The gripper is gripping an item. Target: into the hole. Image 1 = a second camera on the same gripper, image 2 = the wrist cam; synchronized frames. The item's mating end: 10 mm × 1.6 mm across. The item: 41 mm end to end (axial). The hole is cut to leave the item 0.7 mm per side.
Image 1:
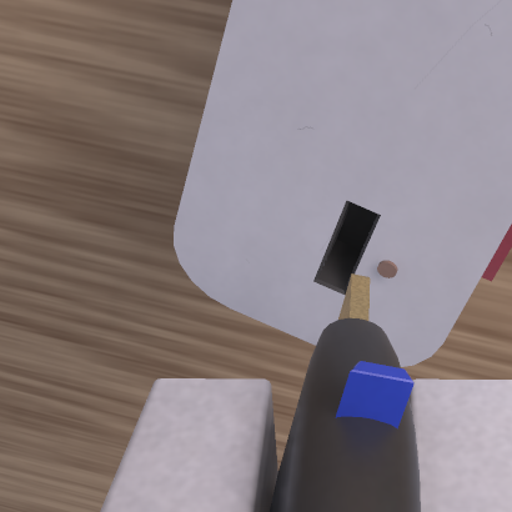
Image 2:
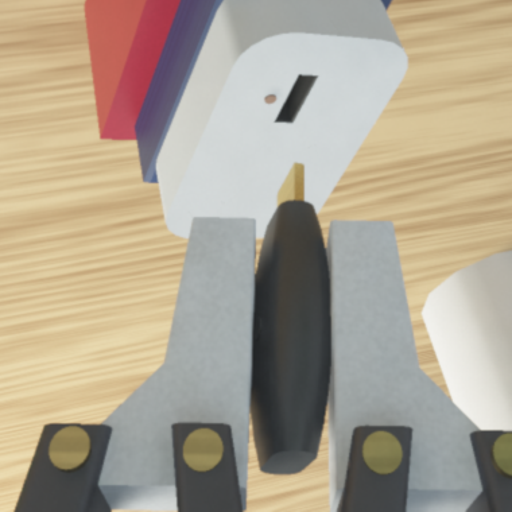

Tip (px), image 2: [290, 178]
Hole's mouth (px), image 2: [295, 99]
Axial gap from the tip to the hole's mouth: 12.6 mm
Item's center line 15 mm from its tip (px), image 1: [341, 446]
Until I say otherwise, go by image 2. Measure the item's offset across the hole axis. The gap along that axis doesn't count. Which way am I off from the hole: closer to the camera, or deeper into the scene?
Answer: Deeper into the scene.
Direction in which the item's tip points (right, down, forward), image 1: [-0.01, -0.56, 0.83]
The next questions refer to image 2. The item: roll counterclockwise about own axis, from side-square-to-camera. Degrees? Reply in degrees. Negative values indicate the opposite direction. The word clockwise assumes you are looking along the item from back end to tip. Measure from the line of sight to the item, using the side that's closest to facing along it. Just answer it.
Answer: -16
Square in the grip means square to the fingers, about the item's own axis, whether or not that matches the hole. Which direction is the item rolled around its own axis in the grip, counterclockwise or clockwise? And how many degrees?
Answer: 14 degrees clockwise
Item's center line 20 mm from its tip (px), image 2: [289, 302]
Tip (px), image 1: [347, 316]
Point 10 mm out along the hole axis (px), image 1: [315, 316]
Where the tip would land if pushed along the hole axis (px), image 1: [384, 229]
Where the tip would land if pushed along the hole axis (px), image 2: [272, 116]
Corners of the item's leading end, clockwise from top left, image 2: [294, 162], [303, 163], [286, 193], [277, 192]
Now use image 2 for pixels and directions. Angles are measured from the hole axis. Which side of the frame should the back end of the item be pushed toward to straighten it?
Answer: Right
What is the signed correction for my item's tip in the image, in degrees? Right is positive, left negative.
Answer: -15°
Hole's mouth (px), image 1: [345, 249]
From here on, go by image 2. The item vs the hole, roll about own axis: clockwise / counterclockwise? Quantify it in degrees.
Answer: 5 degrees counterclockwise
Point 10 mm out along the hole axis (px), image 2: [311, 147]
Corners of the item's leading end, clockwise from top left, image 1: [351, 273], [369, 277], [344, 357], [327, 354]
